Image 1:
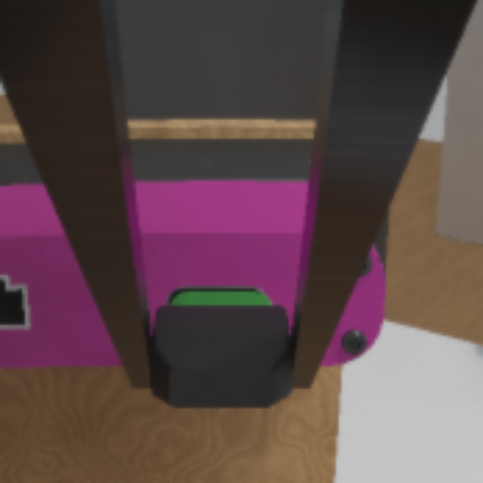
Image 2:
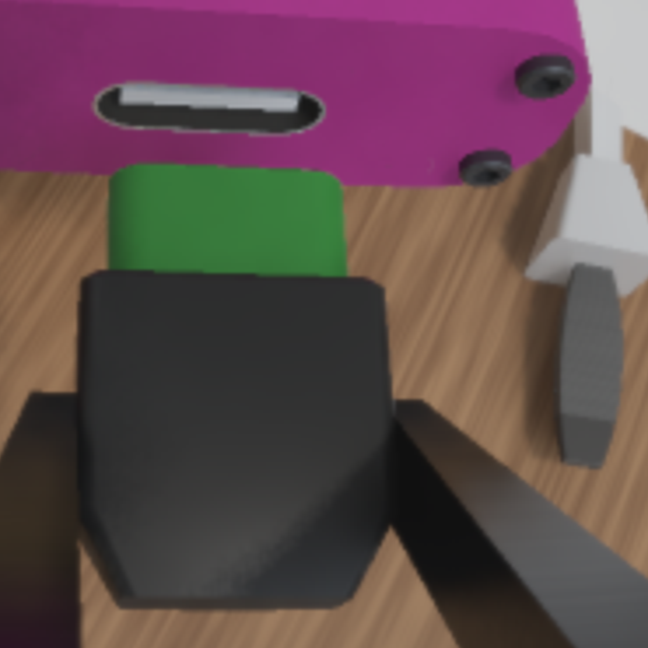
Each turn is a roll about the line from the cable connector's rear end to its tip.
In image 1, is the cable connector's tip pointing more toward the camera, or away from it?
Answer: Away
